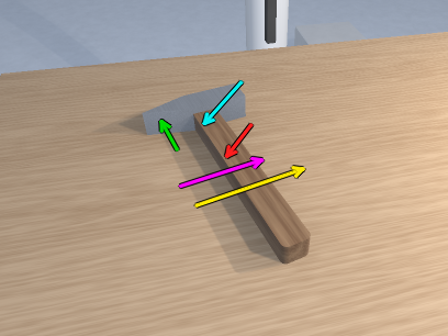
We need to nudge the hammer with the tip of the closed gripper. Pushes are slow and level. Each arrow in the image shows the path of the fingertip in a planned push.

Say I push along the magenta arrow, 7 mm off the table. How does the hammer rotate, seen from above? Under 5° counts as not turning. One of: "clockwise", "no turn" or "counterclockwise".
counterclockwise
